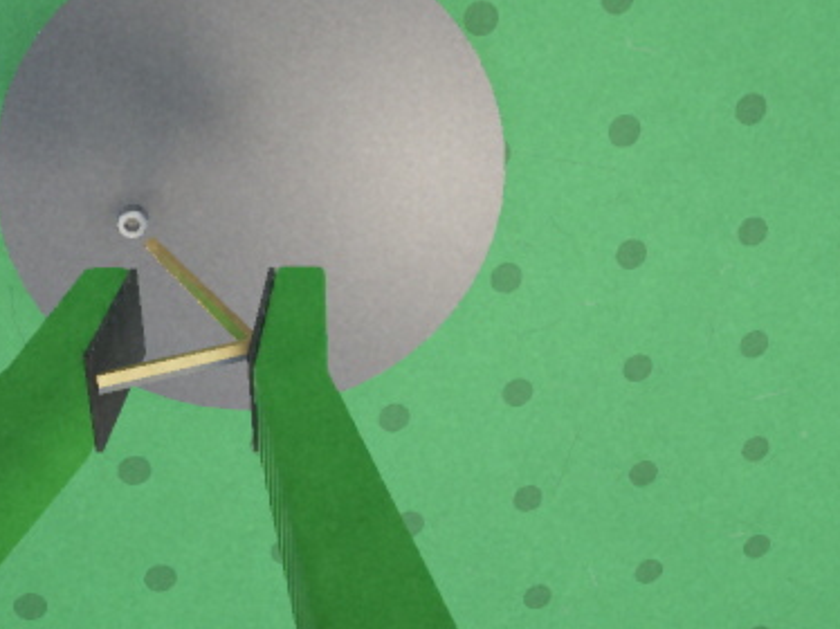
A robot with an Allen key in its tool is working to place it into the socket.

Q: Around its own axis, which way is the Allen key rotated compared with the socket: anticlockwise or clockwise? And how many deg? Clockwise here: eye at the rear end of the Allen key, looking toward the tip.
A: Can't tell exactly from this view: probably between 21° clockwise and 18° anticlockwise. A closer look or another angle would help.
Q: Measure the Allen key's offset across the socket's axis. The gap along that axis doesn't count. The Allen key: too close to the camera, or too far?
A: Too far
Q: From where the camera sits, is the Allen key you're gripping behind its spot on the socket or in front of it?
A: Behind
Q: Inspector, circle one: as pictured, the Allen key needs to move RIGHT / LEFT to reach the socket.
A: Left
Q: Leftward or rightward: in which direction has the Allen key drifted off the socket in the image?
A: Rightward
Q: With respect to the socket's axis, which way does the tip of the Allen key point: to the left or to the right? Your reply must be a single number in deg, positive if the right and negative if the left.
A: -15
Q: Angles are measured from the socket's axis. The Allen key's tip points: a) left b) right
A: a
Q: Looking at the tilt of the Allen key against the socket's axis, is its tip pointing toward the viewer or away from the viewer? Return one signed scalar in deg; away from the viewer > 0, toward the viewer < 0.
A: +11
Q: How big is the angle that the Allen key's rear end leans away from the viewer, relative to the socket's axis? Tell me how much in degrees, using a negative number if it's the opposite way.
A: -11
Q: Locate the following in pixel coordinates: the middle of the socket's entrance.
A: (131, 225)
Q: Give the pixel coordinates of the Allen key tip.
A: (151, 243)
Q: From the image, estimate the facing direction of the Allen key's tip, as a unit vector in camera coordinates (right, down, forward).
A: [-0.45, -0.14, 0.88]
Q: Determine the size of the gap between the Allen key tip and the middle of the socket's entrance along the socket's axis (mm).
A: 3.6 mm
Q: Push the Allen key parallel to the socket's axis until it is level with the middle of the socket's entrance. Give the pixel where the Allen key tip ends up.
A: (152, 237)
